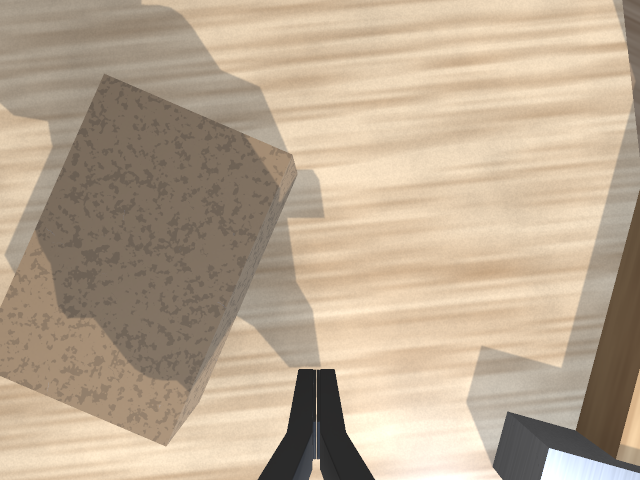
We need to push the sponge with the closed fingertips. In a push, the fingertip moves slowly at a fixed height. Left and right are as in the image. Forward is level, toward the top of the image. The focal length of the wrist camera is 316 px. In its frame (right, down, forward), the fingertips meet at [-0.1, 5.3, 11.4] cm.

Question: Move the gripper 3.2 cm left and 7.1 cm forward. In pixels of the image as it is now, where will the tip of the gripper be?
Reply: [227, 189]

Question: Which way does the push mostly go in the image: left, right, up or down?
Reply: up

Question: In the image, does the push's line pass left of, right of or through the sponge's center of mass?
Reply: Right of it

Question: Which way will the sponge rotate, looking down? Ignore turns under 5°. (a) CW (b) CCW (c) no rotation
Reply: b

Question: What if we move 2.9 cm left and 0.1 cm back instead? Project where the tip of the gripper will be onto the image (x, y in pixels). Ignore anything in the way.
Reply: [235, 391]
